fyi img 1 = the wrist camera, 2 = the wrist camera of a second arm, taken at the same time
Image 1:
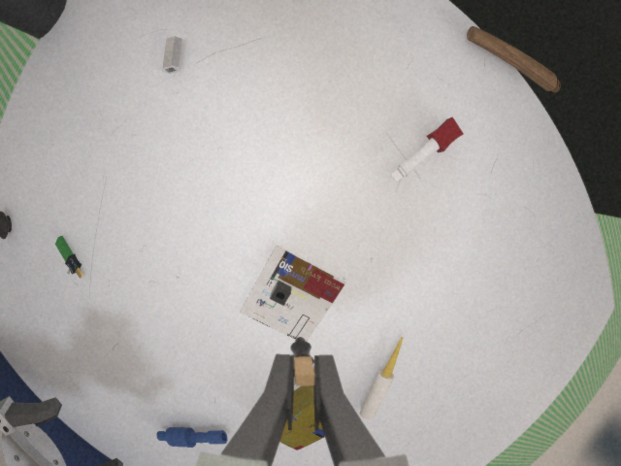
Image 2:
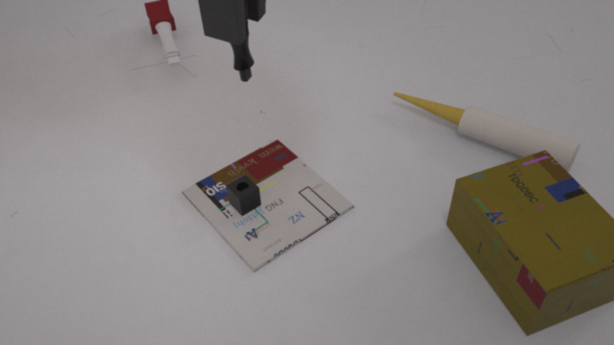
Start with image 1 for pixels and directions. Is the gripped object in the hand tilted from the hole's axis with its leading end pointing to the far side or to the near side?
Far side

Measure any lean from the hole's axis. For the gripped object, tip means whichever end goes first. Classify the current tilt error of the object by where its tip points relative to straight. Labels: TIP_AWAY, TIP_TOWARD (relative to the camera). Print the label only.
TIP_AWAY

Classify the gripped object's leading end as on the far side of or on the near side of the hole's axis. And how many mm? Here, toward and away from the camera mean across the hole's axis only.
0.4 mm to the far side

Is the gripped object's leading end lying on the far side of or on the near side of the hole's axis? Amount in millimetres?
0.4 mm to the far side

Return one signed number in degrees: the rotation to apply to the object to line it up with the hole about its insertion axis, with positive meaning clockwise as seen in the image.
29

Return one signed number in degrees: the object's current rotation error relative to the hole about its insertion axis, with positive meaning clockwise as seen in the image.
-29

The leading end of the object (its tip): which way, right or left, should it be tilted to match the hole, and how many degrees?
Right, 2°
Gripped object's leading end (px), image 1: (300, 341)
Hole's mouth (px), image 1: (280, 296)
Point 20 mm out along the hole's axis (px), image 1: (278, 310)
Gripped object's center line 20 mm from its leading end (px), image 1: (302, 363)
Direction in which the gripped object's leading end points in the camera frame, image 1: [-0.09, -0.09, 0.99]
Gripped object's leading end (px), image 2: (246, 78)
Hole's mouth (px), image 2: (242, 186)
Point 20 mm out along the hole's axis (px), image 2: (237, 153)
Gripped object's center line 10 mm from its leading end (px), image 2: (242, 56)
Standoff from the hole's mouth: 50.3 mm
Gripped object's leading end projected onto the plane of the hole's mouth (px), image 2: (257, 168)
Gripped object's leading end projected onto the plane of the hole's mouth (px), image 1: (299, 298)

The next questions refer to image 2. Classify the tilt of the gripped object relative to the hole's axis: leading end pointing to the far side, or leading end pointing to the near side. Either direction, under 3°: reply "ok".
Near side

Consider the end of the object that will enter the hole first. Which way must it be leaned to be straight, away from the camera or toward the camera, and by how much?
Away from the camera, 5°
